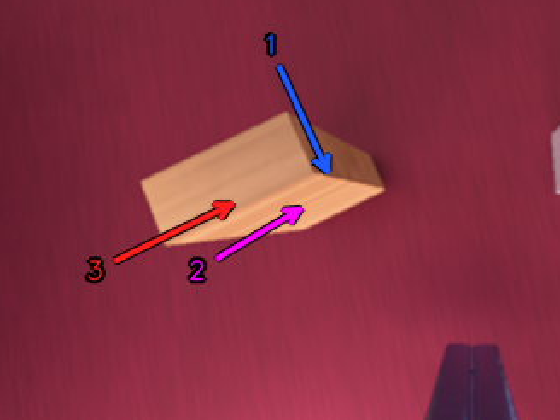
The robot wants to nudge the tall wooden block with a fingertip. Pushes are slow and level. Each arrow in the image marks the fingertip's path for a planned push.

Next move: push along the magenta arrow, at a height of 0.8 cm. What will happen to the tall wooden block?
It slides along with almost no turn.
